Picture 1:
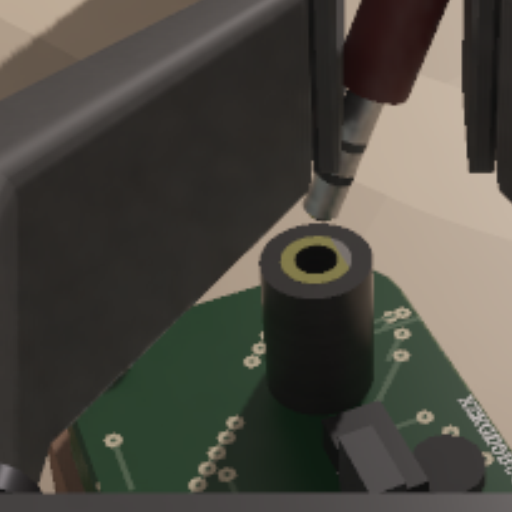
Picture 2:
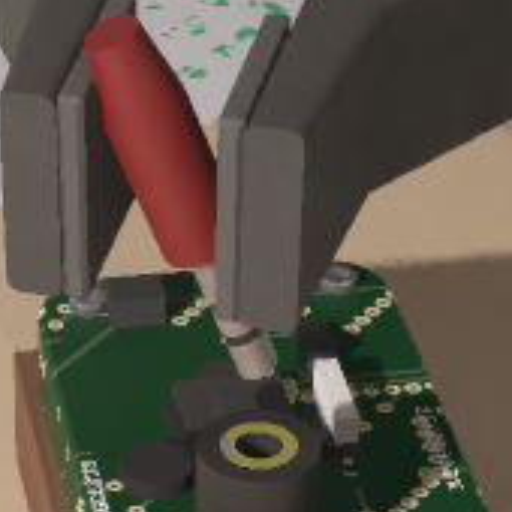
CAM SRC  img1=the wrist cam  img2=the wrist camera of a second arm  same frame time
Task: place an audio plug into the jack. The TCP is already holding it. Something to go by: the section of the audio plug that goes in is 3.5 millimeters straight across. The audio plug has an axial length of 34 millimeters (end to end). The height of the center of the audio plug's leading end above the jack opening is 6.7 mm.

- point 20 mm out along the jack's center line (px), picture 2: (269, 242)
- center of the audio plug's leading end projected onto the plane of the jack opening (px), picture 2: (257, 435)
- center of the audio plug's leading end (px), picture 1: (318, 213)
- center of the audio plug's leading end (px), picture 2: (260, 370)

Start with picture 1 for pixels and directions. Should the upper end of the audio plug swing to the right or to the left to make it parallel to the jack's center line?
left

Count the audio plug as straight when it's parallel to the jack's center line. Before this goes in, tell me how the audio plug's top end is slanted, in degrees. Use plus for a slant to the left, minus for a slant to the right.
-21°
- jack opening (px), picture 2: (258, 445)
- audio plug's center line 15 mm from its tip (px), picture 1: (375, 73)
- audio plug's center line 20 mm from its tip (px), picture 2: (177, 181)
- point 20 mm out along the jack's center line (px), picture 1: (309, 83)
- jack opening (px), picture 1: (316, 259)
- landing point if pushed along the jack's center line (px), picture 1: (320, 269)

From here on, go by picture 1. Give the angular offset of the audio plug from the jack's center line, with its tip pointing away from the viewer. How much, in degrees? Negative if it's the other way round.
-7

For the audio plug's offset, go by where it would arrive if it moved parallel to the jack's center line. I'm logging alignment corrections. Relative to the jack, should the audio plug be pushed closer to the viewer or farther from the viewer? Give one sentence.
It should be pushed farther from the viewer.
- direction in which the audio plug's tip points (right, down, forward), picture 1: [-0.35, 0.86, 0.36]

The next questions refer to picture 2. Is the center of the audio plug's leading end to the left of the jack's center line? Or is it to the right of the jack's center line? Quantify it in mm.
0.2 mm left
